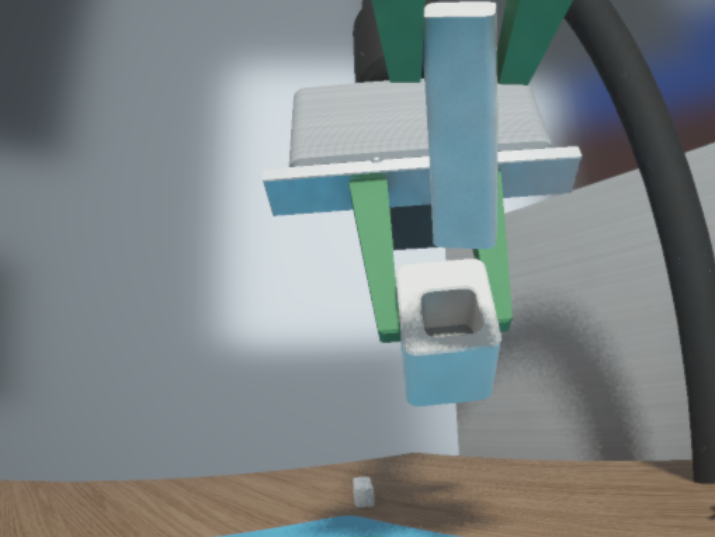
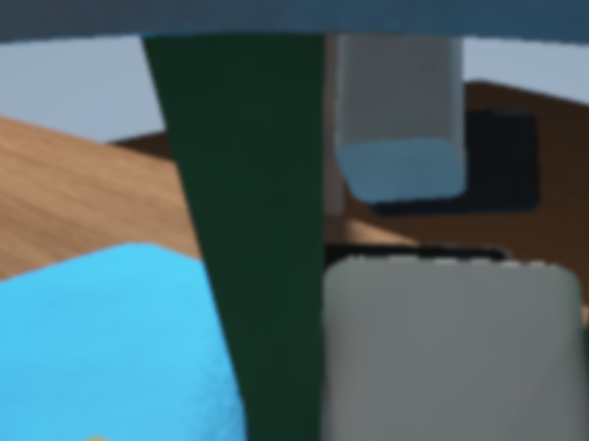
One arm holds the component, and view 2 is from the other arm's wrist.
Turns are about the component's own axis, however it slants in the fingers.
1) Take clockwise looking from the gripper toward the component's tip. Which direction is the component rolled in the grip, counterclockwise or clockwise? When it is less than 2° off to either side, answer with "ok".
Clockwise
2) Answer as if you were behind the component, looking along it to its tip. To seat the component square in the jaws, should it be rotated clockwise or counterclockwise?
Counterclockwise
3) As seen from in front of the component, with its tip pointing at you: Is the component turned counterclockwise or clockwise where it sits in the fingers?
Counterclockwise
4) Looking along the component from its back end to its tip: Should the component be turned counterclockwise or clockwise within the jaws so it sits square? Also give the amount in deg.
10° counterclockwise
